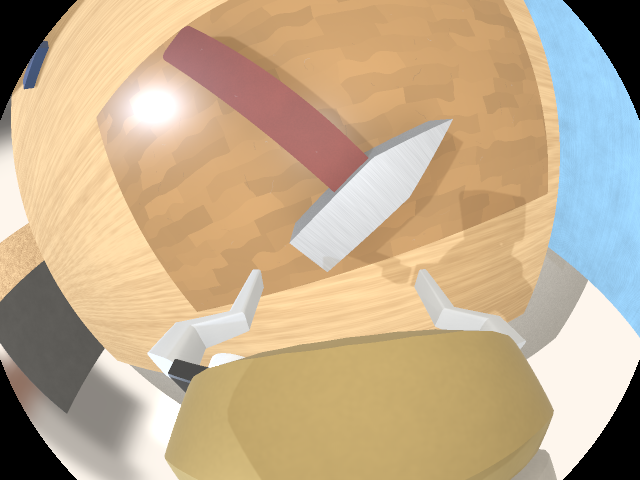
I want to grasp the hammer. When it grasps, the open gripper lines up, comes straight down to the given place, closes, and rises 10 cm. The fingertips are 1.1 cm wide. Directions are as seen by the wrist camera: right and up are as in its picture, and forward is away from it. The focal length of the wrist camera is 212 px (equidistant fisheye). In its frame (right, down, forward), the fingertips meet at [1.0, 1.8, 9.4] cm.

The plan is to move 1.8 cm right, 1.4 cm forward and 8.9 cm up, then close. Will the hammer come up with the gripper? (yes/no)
no

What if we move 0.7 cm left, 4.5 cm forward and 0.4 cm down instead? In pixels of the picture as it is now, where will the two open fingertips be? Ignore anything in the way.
[270, 273] and [379, 273]

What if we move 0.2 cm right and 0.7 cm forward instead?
[270, 277] and [414, 276]

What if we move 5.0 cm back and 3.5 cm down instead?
[231, 418] and [461, 404]

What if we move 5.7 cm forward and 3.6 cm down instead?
[284, 312] and [381, 312]
